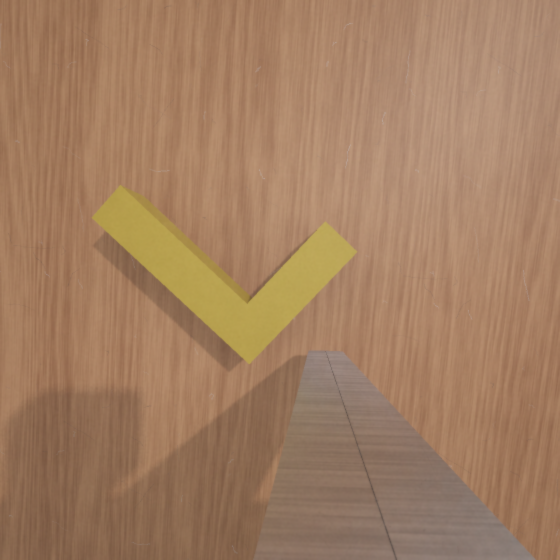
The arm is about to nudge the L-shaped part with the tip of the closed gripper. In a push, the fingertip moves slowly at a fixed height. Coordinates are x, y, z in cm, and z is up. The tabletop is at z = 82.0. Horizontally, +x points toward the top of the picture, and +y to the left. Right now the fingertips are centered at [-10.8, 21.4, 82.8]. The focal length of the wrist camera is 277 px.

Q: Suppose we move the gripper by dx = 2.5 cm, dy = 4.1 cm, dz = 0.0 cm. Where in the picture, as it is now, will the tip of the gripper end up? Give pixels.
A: [227, 294]

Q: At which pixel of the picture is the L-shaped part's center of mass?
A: [230, 275]

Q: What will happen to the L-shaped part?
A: It slides, and turns clockwise by about 20° (seen from above).
